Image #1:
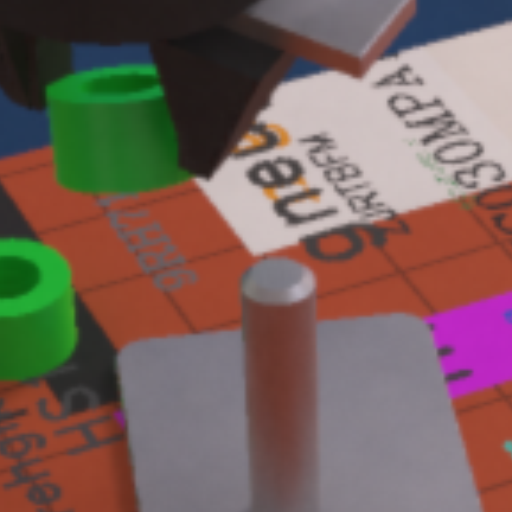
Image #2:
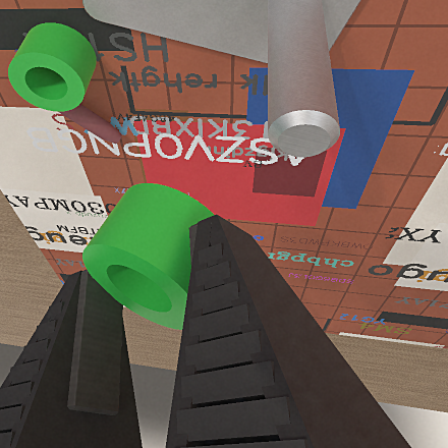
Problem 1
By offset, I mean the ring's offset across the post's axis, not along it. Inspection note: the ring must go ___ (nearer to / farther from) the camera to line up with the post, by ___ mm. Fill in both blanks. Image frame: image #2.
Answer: Nearer to, 18 mm
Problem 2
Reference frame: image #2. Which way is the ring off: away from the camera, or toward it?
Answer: away
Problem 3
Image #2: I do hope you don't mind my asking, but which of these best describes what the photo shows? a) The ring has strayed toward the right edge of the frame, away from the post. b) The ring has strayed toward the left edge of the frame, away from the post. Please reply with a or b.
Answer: b
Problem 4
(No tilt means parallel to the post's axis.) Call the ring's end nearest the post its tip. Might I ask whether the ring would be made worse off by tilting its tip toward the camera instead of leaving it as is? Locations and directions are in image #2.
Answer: No
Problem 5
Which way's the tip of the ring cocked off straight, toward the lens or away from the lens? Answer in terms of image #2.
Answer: Away
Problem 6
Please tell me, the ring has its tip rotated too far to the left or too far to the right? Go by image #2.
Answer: Too far to the right.
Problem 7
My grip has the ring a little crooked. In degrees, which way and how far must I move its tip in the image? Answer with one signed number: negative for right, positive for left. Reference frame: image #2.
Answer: 18°
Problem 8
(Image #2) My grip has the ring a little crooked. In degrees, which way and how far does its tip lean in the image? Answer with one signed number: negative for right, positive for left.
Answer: -18°
